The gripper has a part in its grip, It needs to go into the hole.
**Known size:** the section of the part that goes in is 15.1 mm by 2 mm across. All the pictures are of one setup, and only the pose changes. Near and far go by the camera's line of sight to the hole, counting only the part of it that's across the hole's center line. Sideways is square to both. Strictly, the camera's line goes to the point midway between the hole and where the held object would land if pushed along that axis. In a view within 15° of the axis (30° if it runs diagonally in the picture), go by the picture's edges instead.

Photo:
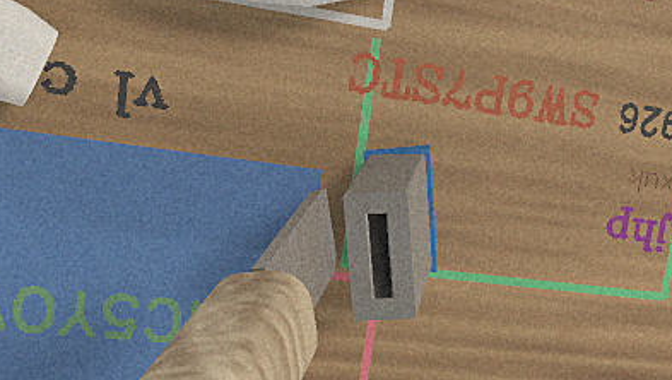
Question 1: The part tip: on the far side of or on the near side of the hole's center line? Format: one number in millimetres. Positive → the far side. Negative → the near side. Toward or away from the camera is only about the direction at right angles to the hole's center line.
-3
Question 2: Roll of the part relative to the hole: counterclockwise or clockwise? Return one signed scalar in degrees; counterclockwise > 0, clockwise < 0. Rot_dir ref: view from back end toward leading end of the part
+4
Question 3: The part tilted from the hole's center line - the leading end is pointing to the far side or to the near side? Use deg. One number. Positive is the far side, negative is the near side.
0

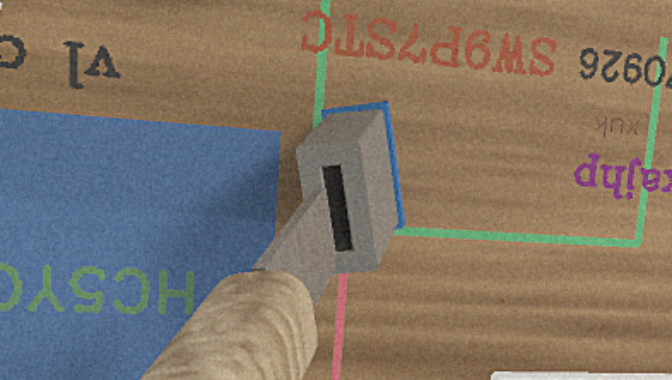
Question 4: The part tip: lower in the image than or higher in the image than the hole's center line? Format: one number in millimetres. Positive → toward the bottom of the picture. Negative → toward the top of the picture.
0
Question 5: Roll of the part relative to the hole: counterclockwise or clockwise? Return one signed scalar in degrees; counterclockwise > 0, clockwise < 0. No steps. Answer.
0
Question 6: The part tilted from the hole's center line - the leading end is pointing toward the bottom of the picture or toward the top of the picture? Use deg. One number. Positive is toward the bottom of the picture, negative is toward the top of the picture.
0

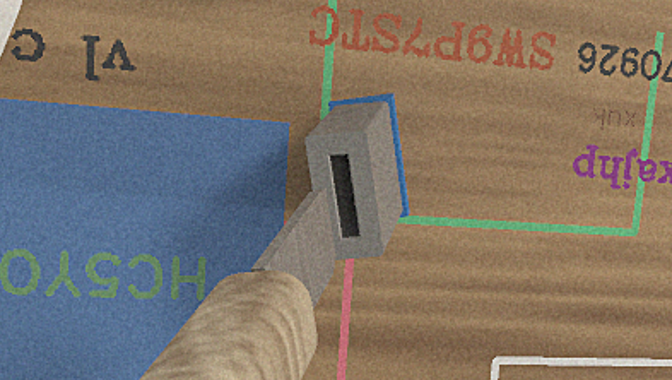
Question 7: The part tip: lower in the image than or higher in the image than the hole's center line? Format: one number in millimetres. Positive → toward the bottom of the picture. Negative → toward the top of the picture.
0
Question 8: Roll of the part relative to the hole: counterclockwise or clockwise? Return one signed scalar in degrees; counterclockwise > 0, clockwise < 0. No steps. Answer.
0
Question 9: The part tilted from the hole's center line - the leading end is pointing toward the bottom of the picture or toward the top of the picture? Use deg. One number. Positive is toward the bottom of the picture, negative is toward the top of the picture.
0

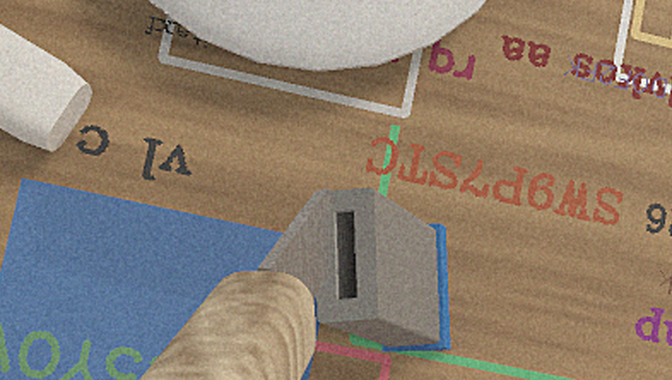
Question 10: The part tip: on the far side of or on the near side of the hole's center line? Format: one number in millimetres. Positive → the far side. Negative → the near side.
+2
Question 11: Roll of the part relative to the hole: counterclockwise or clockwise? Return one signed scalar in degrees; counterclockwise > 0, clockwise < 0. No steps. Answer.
-7
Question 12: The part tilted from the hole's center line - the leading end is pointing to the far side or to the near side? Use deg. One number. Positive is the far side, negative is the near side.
+23

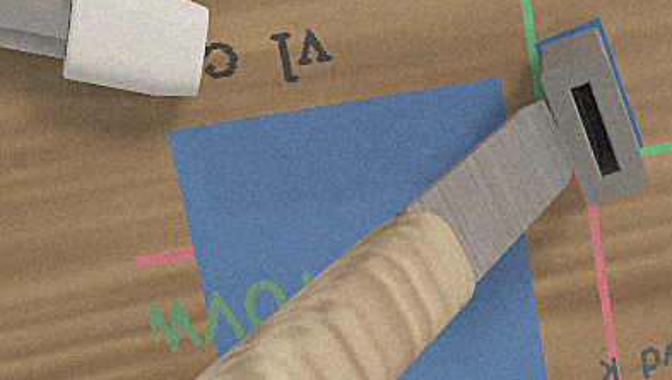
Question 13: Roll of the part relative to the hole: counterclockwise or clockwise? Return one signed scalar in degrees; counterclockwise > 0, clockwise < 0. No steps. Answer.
+6
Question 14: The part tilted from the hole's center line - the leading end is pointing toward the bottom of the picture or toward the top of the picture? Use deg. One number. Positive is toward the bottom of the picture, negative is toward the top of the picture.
-7

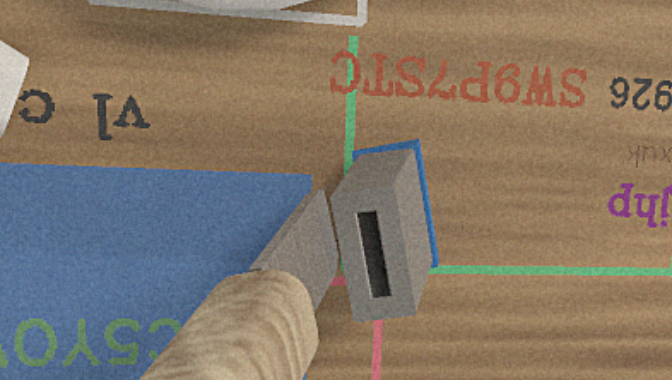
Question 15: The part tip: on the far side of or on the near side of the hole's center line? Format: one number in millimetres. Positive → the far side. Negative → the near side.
-2
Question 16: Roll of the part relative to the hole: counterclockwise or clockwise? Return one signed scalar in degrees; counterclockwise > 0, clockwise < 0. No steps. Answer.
+2
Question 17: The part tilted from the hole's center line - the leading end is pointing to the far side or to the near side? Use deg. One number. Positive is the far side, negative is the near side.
0

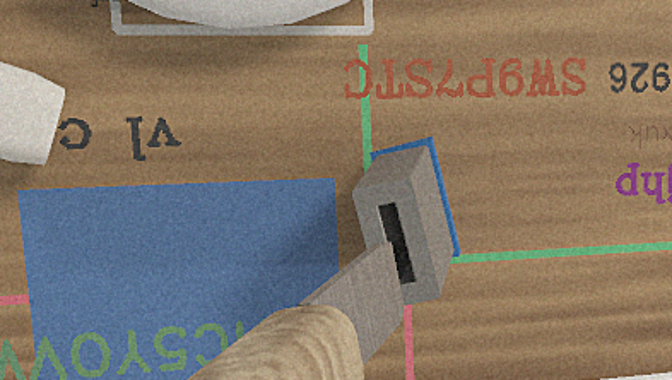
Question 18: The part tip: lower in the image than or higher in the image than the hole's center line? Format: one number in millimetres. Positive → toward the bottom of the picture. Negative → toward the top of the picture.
+1
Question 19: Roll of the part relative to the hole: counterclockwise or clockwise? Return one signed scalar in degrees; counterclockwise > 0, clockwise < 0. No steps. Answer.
-3
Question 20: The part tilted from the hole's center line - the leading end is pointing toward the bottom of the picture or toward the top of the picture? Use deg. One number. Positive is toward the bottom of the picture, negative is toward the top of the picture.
+4

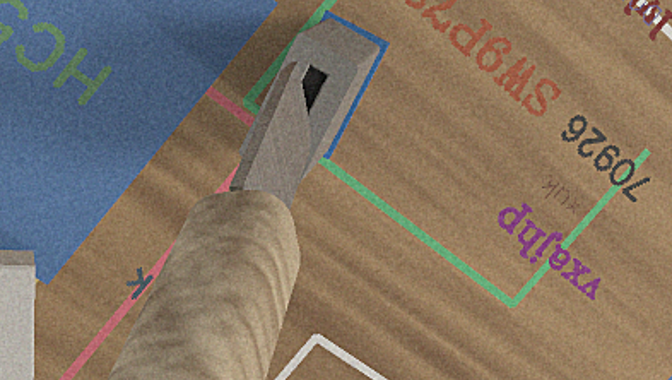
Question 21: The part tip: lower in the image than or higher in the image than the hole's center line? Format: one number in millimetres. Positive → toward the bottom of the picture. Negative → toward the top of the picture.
-3
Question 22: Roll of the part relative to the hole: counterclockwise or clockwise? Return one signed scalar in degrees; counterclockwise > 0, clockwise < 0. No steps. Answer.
+35
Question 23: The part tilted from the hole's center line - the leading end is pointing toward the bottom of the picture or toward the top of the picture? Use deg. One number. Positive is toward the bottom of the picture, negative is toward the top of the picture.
-12
